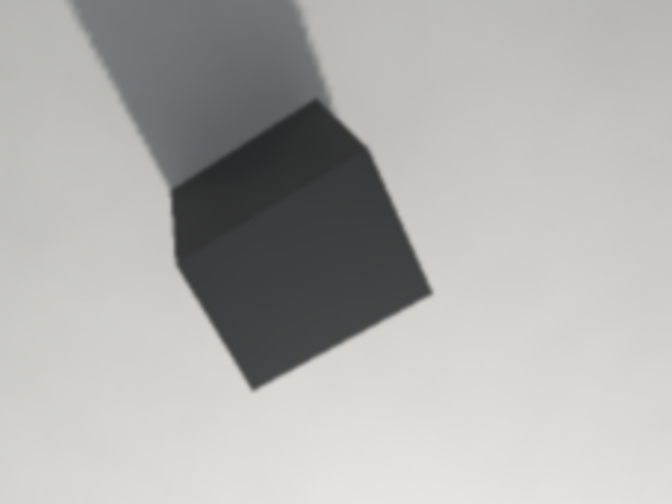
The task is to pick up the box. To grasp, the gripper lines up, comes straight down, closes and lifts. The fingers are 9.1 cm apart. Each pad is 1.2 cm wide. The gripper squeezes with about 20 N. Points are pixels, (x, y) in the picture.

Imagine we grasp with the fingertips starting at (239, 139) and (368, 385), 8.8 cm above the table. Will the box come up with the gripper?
Yes.
